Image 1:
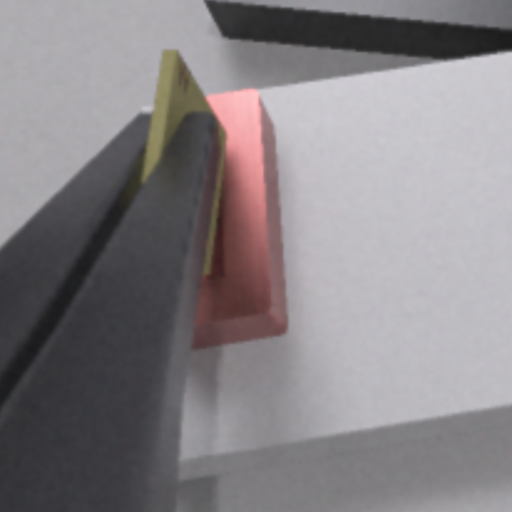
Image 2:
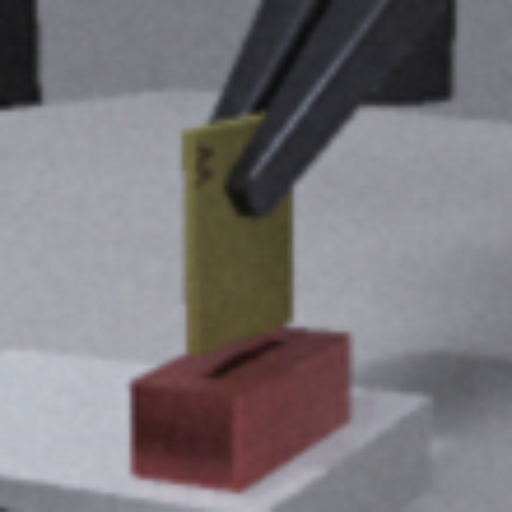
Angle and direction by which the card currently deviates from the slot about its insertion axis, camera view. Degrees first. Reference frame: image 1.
10° clockwise
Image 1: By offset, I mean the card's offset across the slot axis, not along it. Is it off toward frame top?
No
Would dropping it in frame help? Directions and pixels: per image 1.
No
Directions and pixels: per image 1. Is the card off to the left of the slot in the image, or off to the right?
It's off to the right.
